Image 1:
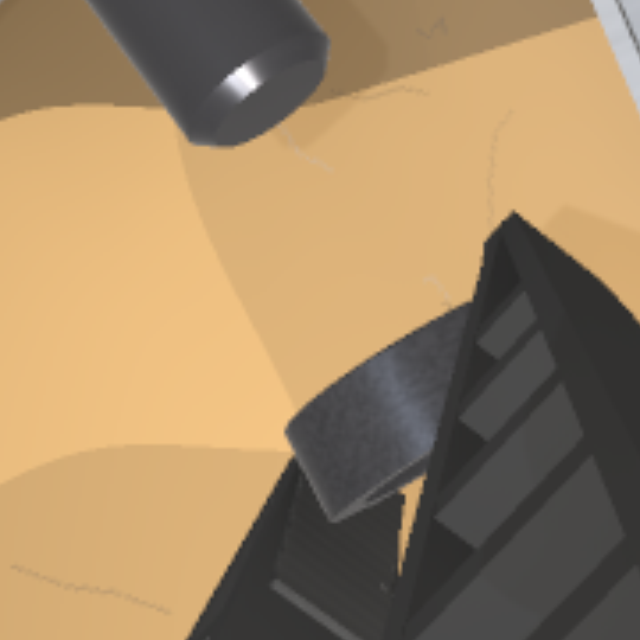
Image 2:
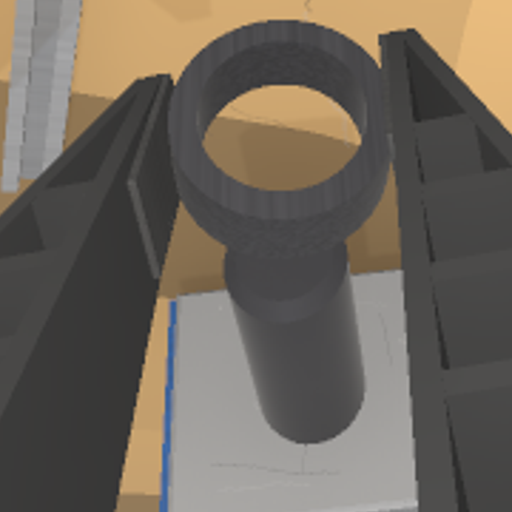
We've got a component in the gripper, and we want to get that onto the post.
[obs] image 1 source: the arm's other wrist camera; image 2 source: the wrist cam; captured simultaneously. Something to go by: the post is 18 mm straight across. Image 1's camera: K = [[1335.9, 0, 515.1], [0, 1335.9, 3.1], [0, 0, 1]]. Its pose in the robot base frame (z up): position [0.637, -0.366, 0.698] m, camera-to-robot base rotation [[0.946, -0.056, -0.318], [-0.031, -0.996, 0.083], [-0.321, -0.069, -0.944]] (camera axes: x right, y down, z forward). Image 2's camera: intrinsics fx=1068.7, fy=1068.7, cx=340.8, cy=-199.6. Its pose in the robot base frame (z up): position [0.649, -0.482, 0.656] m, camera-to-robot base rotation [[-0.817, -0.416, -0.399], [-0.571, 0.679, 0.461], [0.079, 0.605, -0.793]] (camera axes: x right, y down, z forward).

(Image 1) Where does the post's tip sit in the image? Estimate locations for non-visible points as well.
[271, 104]

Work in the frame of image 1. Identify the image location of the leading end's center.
[406, 358]

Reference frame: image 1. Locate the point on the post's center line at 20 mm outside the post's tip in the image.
[385, 254]

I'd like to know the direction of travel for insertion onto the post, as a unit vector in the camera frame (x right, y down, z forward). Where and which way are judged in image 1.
[-0.62, -0.73, 0.27]

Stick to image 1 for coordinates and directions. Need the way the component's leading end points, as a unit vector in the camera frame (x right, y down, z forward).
[-0.52, -0.80, 0.31]

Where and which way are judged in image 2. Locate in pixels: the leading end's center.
[282, 154]

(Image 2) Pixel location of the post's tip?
[284, 252]

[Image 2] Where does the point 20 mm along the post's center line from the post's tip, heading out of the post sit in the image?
[267, 171]

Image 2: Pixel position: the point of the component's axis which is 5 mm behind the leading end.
[282, 131]

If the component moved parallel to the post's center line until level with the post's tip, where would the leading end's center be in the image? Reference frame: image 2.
[306, 280]

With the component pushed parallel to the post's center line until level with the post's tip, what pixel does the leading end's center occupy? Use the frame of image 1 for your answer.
[230, 123]

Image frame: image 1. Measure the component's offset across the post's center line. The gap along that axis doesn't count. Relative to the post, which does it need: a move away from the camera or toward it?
away

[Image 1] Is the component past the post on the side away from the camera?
No

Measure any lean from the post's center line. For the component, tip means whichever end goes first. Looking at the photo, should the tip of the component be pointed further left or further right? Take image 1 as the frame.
It should be pointed further left.

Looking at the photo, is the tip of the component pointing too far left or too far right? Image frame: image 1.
It's pointing too far right.

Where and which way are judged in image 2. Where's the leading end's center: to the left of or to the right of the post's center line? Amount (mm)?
Right, 2 mm

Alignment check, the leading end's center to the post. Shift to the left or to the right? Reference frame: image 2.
Left
